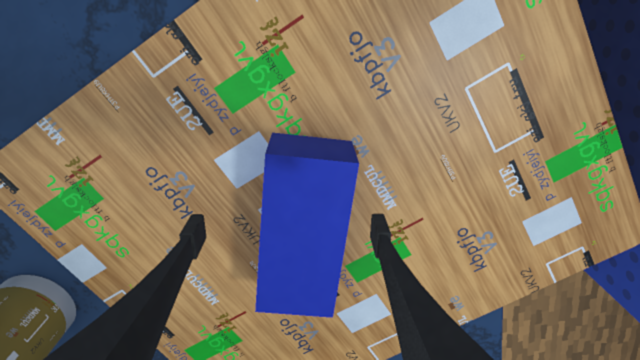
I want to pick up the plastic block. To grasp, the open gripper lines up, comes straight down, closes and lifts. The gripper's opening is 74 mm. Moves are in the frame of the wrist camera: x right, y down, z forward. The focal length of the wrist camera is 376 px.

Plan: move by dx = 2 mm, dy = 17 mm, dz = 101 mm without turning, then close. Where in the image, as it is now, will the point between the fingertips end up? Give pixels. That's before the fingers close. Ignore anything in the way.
(303, 232)

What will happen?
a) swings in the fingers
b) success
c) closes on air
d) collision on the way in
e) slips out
b

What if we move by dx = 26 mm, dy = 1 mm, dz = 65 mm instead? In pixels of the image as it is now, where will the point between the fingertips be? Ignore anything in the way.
(338, 214)

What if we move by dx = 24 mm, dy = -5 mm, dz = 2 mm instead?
(341, 213)

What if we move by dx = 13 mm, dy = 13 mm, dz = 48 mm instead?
(317, 238)

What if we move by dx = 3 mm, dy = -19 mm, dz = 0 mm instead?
(294, 183)

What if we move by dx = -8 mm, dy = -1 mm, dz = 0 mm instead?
(270, 224)

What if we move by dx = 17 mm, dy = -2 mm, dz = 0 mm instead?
(326, 221)

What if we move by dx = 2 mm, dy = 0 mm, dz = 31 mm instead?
(297, 218)

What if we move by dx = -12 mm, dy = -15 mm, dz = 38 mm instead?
(272, 190)
